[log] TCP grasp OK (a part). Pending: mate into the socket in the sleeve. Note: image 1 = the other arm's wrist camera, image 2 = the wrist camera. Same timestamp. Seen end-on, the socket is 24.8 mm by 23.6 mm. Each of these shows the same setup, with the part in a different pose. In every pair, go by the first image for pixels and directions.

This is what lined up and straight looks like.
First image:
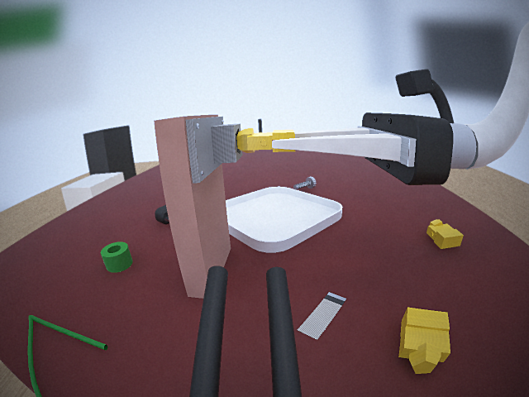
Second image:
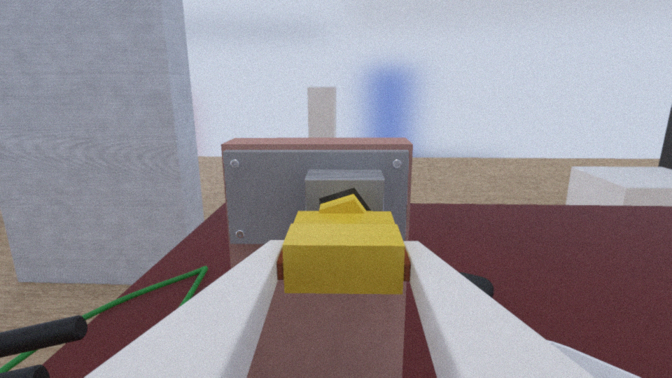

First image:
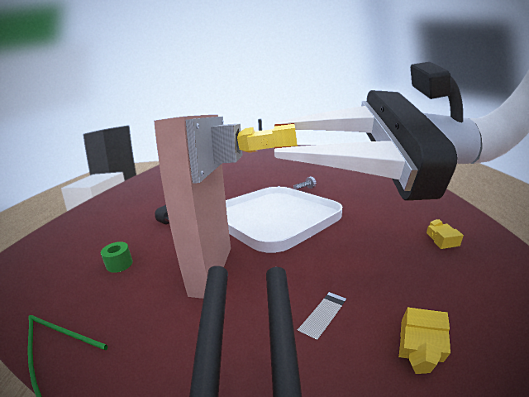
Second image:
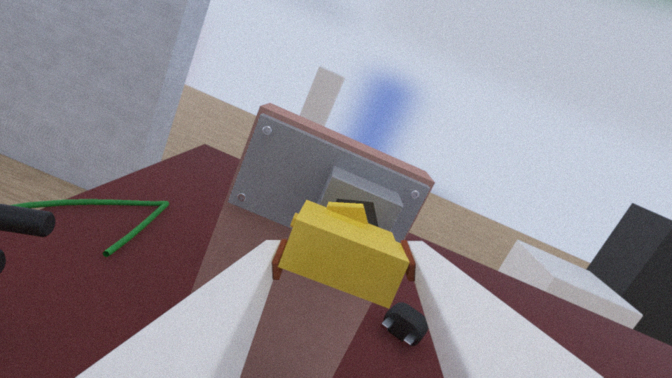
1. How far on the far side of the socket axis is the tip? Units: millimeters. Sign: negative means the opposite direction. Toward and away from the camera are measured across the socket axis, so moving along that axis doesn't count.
-3.7
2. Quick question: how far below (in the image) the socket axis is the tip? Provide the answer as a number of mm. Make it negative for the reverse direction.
0.6
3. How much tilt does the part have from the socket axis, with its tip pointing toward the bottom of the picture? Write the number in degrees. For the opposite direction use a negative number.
6
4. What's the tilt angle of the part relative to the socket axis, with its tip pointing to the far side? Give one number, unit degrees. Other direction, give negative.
3
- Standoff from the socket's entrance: 2.0 mm

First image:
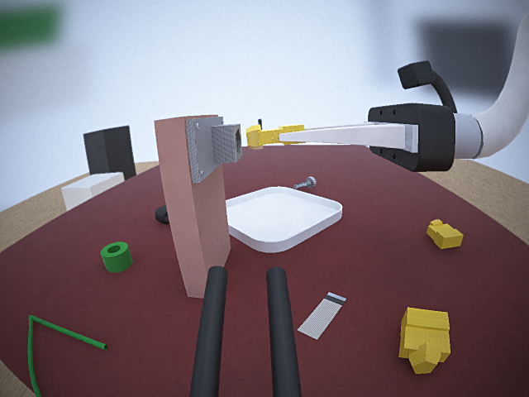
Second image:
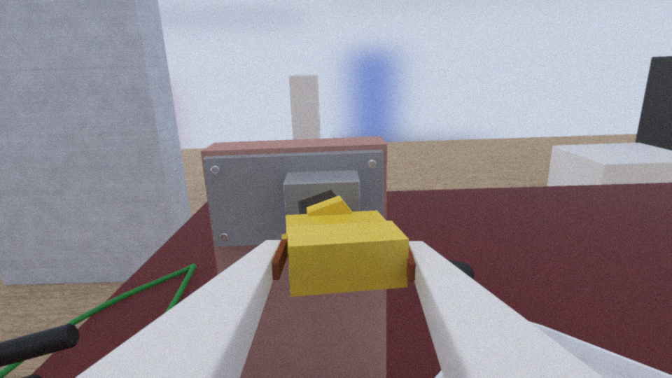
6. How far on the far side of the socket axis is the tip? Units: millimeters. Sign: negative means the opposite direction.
2.4
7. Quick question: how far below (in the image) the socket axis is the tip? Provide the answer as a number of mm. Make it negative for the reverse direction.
-2.3
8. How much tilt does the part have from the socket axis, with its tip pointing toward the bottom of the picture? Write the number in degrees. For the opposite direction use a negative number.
4
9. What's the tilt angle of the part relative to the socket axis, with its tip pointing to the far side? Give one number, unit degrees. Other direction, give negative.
-7
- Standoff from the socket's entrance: 7.3 mm

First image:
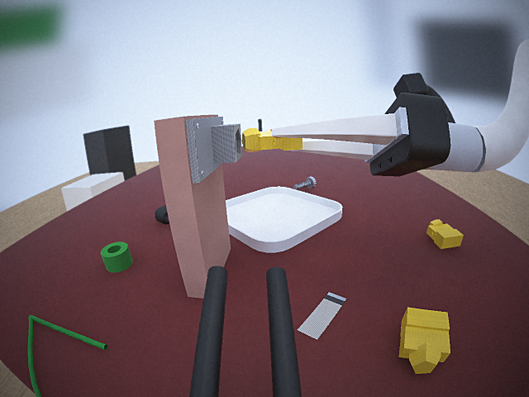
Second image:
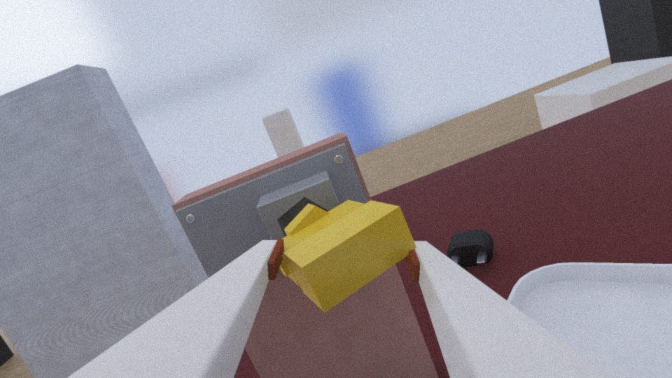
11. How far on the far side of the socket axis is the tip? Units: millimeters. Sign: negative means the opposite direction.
0.0
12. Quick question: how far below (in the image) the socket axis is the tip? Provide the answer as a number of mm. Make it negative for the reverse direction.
0.1
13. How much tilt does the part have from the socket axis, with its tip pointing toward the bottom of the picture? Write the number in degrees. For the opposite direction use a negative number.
2
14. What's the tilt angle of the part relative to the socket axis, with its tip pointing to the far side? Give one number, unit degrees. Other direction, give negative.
-21
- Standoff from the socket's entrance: 4.7 mm

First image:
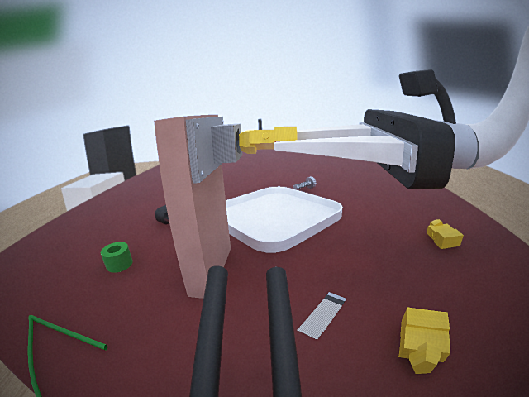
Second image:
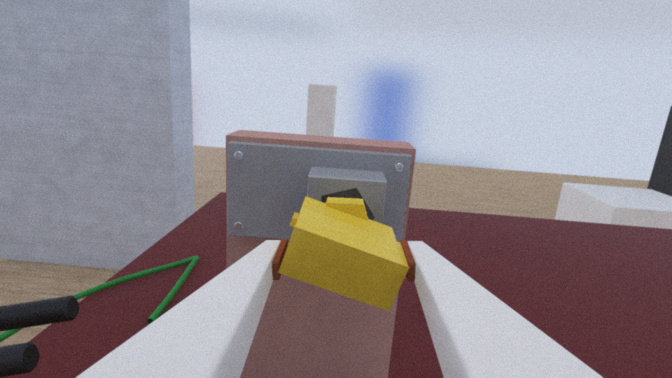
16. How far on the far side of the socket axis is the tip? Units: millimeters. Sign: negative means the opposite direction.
-0.2
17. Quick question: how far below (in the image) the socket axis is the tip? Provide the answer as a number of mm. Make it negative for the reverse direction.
-0.2
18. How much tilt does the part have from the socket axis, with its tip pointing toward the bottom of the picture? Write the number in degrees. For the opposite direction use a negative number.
0
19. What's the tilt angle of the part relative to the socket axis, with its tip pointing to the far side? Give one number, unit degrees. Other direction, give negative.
0
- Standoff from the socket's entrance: 2.0 mm
